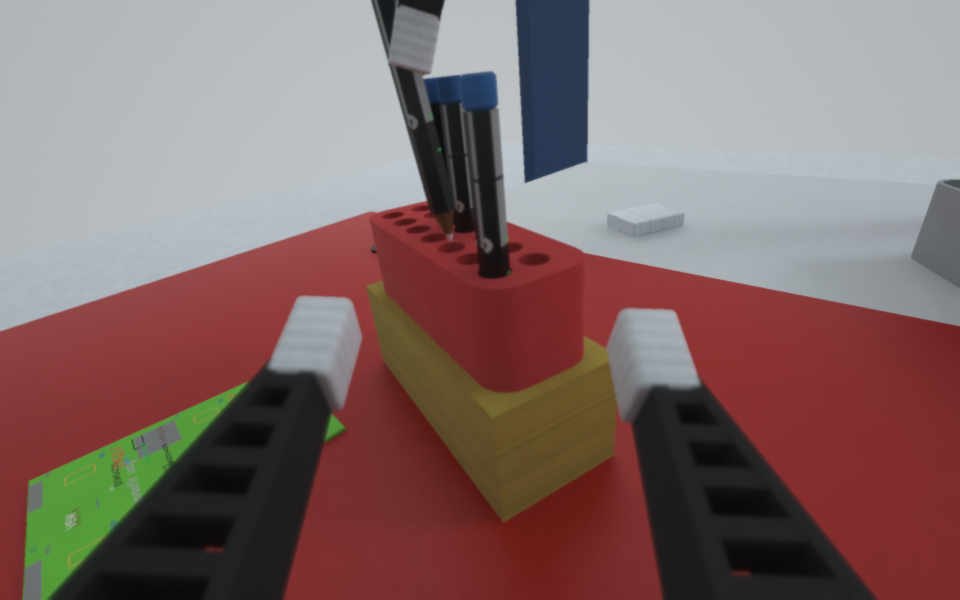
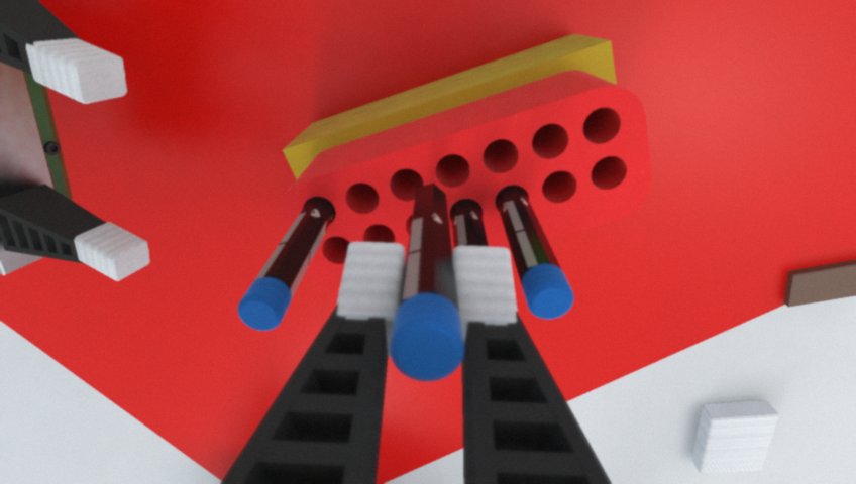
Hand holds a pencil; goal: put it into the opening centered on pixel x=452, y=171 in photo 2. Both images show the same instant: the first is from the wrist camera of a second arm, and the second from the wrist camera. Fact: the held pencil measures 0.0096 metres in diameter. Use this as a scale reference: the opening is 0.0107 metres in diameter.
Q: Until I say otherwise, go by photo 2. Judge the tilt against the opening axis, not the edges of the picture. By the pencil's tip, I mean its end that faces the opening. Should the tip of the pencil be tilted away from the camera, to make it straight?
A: No
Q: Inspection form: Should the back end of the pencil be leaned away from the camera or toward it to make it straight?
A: The back end should be leaned 6.9° away from the camera.
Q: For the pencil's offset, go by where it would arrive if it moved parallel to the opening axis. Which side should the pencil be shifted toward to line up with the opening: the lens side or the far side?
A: the lens side
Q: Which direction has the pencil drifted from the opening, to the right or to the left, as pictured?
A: It has drifted to the left.
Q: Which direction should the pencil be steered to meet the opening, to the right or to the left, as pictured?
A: It should be steered to the right.
